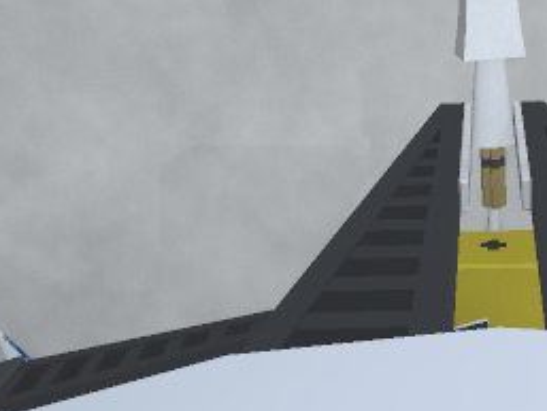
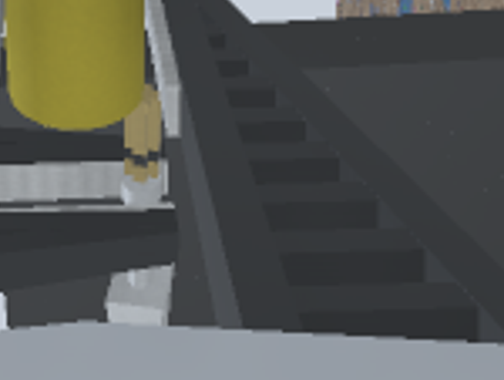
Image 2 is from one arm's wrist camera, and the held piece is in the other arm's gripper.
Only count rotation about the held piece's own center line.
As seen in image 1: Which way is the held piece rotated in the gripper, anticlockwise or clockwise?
anticlockwise

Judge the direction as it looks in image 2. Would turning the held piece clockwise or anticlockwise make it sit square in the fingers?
anticlockwise

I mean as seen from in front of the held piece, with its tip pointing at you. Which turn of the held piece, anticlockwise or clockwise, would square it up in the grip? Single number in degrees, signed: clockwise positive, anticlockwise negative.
-15
